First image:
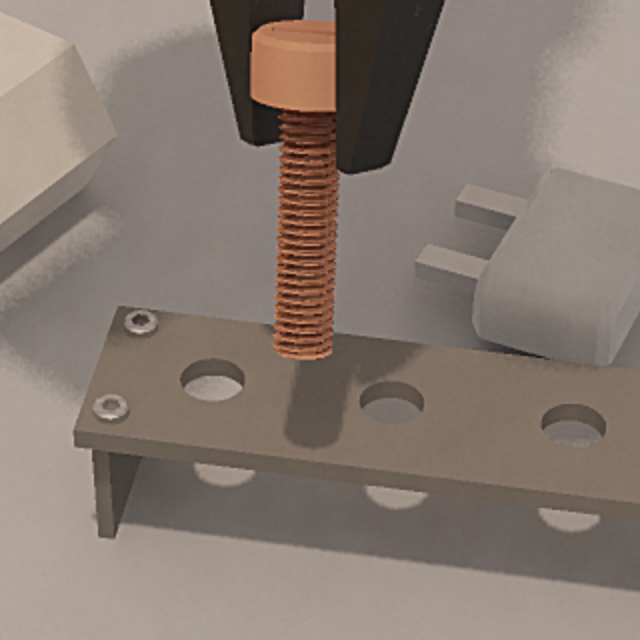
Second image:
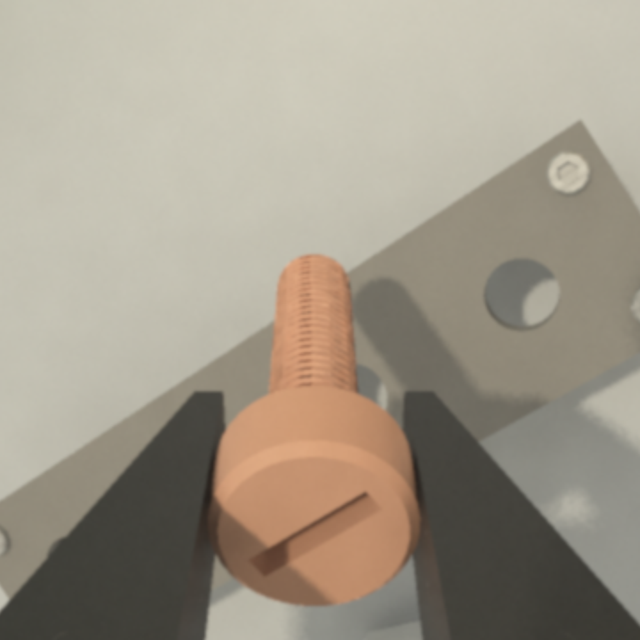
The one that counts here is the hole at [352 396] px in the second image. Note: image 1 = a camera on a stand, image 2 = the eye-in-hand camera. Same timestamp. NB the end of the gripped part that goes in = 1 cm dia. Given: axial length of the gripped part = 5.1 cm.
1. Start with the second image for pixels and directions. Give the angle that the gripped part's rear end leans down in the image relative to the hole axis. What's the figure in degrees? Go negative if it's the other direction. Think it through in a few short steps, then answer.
Leading end at (313, 285)
50 mm back along its center line: (313, 528)
If it were straight, that would be at (171, 381)
The difference has a component of 148.7 px down in the image
At about 10.83 px/mm, that's 148.7 / 10.83 = 13.7 mm
Its rear end leans asin(13.7 / 50) = 16° that way, so its leading end points up in the image
Answer: 16

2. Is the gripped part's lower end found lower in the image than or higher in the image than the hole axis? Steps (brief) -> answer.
Leading end at (313, 285), hole at (352, 396)
Gap along the axis ≈ 25.0 mm
Pushed straight in, it lands at (352, 259)
Its miss has a component of 136.8 px up in the image
Scale that way ≈ 6.01 px/mm
Offset = 136.8 / 6.01 = 22.8 mm
Answer: Higher

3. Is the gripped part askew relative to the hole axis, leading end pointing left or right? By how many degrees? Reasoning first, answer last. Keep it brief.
Leading end at (313, 285)
50 mm back along its center line: (313, 528)
If it were straight, that would be at (171, 381)
The difference has a component of 128.3 px right
At about 10.93 px/mm, that's 128.3 / 10.93 = 11.7 mm
Its rear end leans asin(11.7 / 50) = 14° that way, so its leading end points left
Answer: Left, 14 degrees
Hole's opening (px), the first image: (391, 402)
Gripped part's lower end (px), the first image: (302, 350)
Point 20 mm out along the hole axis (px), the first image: (396, 312)
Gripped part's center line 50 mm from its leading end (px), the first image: (313, 37)
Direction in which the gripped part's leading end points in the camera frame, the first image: [-0.04, 0.88, 0.47]
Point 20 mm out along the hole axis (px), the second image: (324, 434)
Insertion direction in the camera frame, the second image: [0.24, -0.22, 0.95]
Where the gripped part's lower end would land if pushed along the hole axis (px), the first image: (301, 465)
